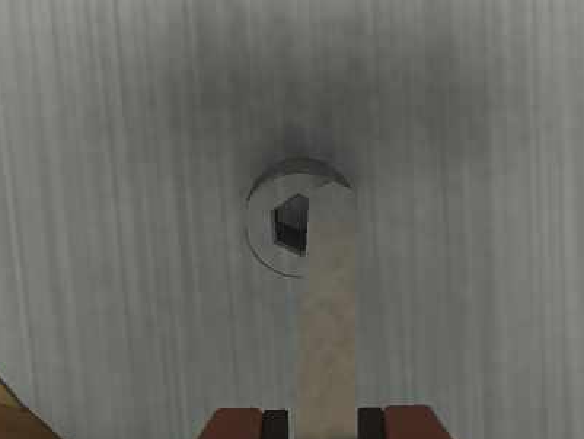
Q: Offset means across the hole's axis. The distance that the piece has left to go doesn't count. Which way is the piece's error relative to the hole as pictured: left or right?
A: Right
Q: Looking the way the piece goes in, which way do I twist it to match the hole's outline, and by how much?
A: Counterclockwise, 3°
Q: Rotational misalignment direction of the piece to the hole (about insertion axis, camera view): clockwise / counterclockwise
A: clockwise
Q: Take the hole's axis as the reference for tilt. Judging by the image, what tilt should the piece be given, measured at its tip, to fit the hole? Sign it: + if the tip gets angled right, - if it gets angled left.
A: -2°
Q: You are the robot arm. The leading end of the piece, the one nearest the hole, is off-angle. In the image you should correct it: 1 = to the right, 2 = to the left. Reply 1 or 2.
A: 2
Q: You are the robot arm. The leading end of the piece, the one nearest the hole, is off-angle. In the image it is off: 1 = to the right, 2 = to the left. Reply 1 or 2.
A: 1
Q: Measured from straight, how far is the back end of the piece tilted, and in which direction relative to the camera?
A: 22°, away from the camera
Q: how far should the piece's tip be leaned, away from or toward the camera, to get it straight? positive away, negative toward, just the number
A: +22°
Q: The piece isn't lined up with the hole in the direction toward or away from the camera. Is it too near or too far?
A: Too near
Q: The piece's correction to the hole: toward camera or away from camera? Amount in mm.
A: Away from camera, 4.6 mm.
